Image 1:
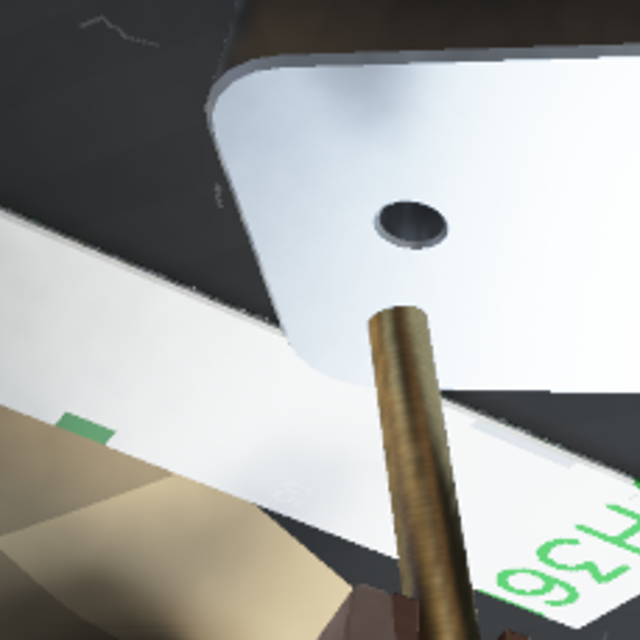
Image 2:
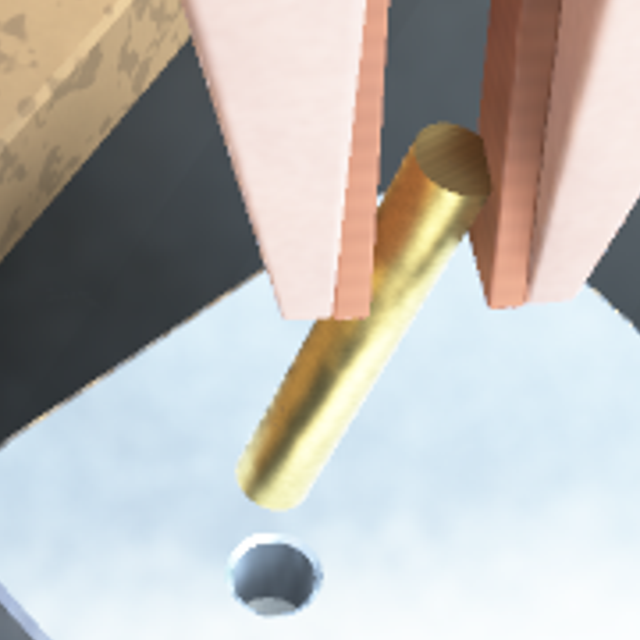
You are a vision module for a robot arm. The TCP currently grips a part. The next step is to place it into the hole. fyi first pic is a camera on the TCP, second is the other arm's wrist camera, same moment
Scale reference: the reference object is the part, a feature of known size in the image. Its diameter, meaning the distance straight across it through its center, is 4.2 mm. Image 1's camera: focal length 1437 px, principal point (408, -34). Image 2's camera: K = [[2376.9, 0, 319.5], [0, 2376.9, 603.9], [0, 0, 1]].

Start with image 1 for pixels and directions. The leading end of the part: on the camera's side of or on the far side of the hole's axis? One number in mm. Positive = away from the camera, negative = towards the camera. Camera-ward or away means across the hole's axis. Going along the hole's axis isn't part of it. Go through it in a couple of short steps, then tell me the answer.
Image 1: tip at (397, 321), hole at (410, 225)
Image 2: tip at (272, 477), hole at (274, 574)
Let g be the gap along the axis, d the offset away from image 1's camera, and s the offset to the right in image 1
s ≈ 0.0 mm
In image 1 it looks 6.5 mm out along the axis: 0.79 g + 0.61 d = 6.5
In image 2 it looks 5.3 mm out along the axis: 0.49 g - 0.75 d + 0.44 s = 5.3
Solving: g = 9.1 mm, d = -1.1 mm
=> -1.1
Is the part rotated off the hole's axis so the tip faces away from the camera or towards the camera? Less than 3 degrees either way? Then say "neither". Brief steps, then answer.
If it were straight, the part would be seen about 56° from end-on
It's seen about 62° from end-on
Its back end leans 62 - 56 = 6° away from the camera, so its tip points towards the camera
=> towards
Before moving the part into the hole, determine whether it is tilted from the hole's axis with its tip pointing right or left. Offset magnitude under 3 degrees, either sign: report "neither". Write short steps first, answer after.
Tip at (397, 321)
20 mm back along its center line: (442, 627)
If it were straight, that would be at (355, 614)
The difference has a component of 89.6 px right
At about 17.15 px/mm, that's 89.6 / 17.15 = 5.2 mm
Its back end leans asin(5.2 / 20) = 15° that way, so its tip points left
=> left
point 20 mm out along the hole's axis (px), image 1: (374, 478)
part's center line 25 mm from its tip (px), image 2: (440, 187)
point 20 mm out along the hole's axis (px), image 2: (290, 380)
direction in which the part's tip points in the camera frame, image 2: [-0.33, 0.49, 0.81]
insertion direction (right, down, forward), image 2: [-0.06, 0.48, 0.88]
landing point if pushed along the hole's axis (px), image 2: (266, 559)
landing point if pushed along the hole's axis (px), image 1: (412, 216)
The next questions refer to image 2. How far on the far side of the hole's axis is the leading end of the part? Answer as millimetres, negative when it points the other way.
1.0
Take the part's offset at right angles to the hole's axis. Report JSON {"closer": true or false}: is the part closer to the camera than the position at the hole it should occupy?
{"closer": false}
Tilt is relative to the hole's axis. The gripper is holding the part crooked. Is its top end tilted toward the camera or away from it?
away
